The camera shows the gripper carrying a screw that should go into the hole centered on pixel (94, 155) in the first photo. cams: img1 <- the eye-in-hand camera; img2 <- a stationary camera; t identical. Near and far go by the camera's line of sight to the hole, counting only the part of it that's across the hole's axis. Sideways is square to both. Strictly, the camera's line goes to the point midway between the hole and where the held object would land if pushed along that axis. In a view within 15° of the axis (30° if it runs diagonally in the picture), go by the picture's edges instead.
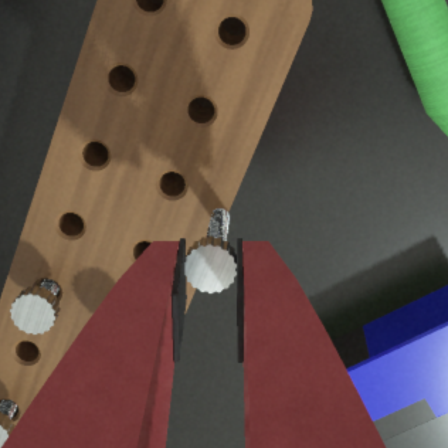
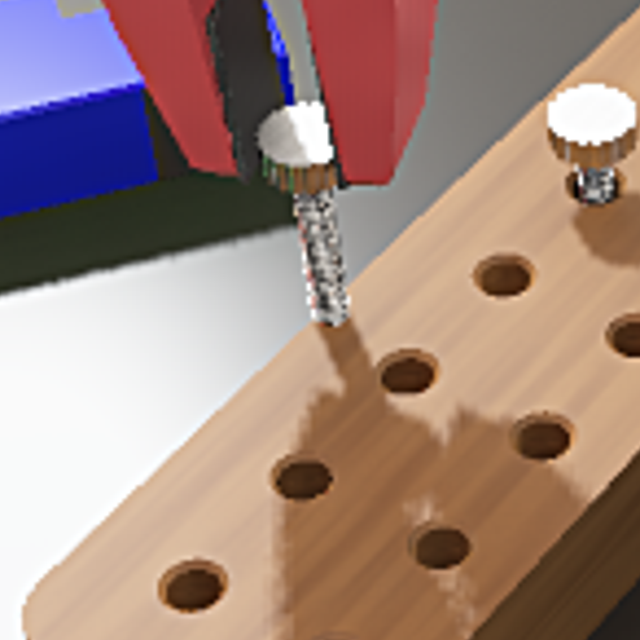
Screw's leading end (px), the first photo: (220, 216)
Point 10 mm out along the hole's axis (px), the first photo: (82, 170)
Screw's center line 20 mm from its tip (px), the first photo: (212, 257)
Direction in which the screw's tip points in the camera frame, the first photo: [0.06, -0.30, 0.95]
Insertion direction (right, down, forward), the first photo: [0.06, -0.30, 0.95]
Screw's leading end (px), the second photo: (330, 314)
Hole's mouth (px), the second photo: (543, 436)
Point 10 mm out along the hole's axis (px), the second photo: (537, 365)
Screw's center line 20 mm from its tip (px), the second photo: (309, 169)
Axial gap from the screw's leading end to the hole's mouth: 0.2 mm
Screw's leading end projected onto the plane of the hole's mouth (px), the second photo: (331, 315)
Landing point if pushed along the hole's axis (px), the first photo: (220, 216)
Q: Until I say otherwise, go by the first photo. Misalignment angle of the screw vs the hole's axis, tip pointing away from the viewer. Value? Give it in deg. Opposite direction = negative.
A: 0
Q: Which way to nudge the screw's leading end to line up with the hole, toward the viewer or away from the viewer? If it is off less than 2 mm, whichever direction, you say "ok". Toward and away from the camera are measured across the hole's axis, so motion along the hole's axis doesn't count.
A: ok
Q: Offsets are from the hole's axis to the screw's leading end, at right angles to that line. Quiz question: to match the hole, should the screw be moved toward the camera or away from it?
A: Toward it
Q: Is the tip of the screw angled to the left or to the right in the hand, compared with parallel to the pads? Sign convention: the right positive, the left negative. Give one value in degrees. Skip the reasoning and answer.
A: 3
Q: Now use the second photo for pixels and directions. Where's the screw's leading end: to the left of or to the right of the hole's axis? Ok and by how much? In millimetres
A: Left, 20.2 mm
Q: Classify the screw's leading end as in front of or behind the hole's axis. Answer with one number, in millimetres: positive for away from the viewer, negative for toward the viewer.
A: 21.1
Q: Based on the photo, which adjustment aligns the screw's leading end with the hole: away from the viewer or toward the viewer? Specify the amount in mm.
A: Toward, 21.1 mm
